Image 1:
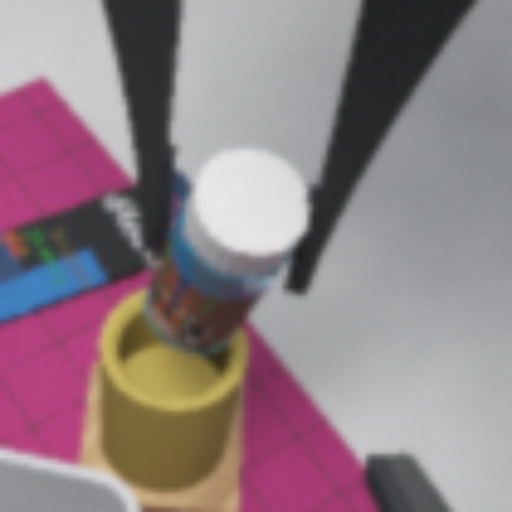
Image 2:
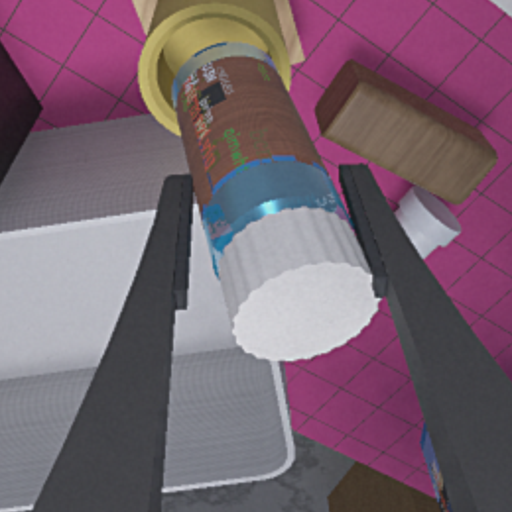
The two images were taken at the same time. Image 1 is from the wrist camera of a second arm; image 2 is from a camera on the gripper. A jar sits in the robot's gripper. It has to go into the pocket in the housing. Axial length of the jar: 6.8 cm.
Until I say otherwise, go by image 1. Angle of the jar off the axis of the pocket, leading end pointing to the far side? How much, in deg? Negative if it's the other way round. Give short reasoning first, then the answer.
Leading end at (191, 310)
50 mm back along its center line: (233, 235)
If it were straight, that would be at (208, 189)
The difference has a component of 37.1 px to the near side
At about 3.42 px/mm, that's 37.1 / 3.42 = 10.8 mm
Its rear end leans asin(10.8 / 50) = 12° that way, so its leading end points to the far side
=> +12

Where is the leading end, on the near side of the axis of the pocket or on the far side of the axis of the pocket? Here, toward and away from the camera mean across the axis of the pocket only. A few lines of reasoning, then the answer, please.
Image 1: leading end at (191, 310), pocket at (174, 345)
Image 2: leading end at (224, 84), pocket at (215, 77)
Let g be the gap along the axis, d the offset away from image 1's camera, and s the offset to the right in image 1
s ≈ 3.3 mm
In image 1 it looks 9.7 mm out along the axis: 0.53 g + 0.85 d - 0.01 s = 9.7
In image 2 it looks 1.8 mm out along the axis: 0.39 g - 0.89 d - 0.25 s = 1.8
Solving: g = 13.6 mm, d = 3.0 mm
=> far side

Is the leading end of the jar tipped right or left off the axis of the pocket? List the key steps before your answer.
Leading end at (191, 310)
50 mm back along its center line: (233, 235)
If it were straight, that would be at (208, 189)
The difference has a component of 30.5 px right
At about 4.46 px/mm, that's 30.5 / 4.46 = 6.8 mm
Its rear end leans asin(6.8 / 50) = 8° that way, so its leading end points left
=> left
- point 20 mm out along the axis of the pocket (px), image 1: (179, 304)
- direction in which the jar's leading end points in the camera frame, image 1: [-0.08, 0.27, 0.96]
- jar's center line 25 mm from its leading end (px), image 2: (247, 148)
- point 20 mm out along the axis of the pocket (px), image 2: (214, 109)
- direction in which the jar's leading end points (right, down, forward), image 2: [-0.21, -0.59, 0.78]
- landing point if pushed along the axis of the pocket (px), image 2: (224, 64)
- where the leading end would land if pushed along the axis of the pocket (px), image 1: (187, 338)

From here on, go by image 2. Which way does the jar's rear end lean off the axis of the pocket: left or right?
right

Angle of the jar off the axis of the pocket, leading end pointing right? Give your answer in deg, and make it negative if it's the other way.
-11

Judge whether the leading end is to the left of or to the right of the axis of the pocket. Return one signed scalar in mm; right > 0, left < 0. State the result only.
+2.4

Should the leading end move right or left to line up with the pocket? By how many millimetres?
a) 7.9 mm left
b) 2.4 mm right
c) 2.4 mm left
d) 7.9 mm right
c
